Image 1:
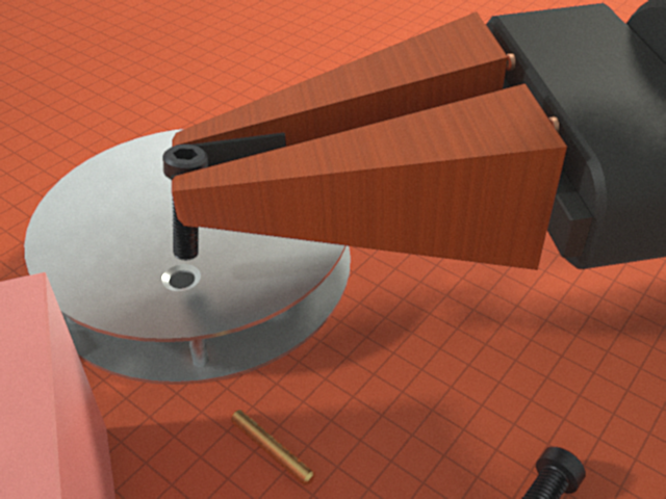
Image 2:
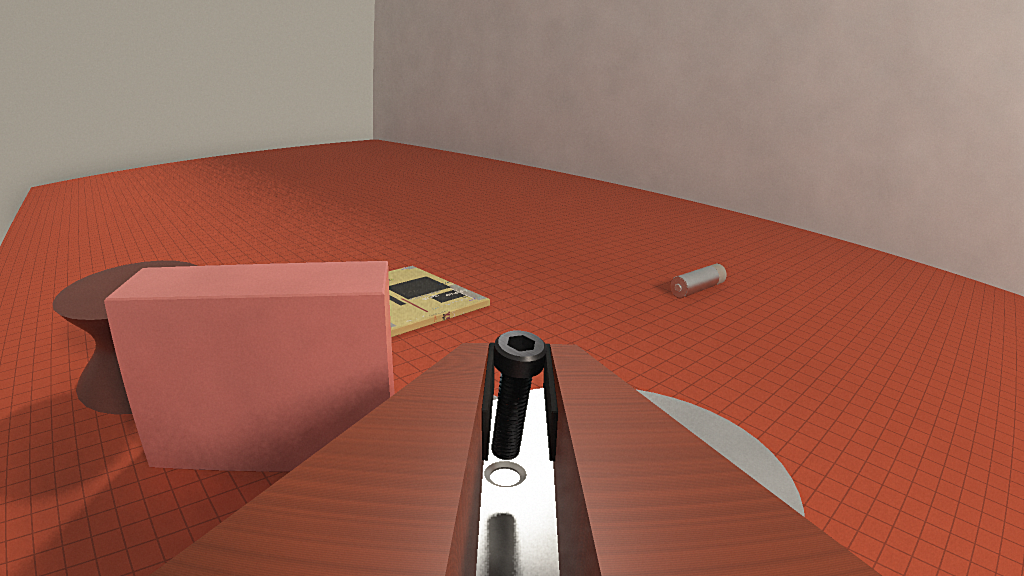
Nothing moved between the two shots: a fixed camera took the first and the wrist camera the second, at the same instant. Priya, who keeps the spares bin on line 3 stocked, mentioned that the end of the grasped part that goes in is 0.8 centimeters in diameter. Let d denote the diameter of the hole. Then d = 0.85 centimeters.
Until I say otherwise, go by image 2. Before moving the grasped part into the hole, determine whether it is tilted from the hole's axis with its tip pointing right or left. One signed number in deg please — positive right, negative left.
-4.4
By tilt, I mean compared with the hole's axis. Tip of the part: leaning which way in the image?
Left
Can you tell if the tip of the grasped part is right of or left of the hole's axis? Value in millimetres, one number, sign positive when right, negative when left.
-0.3
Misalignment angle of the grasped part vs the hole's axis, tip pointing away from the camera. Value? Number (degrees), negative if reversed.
7.8
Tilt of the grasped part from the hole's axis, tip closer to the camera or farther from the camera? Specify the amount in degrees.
Farther, 7.8°
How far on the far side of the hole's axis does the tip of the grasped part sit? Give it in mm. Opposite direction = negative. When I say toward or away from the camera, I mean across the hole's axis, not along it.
-2.9
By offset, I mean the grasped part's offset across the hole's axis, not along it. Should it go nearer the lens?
No
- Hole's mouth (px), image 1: [181, 277]
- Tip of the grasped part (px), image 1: [185, 253]
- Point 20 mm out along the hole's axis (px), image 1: [171, 230]
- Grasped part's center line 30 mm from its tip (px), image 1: [185, 170]
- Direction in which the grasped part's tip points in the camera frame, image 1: [-0.12, 0.79, 0.60]
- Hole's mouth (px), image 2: [505, 473]
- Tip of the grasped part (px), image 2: [505, 450]
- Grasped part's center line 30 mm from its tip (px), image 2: [518, 361]
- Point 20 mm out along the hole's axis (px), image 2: [507, 415]
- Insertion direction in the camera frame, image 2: [-0.04, 0.94, 0.35]
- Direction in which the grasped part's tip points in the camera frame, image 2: [-0.11, 0.87, 0.47]
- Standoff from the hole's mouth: 10.4 mm
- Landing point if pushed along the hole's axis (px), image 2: [504, 480]
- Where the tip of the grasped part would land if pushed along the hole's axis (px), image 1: [190, 277]
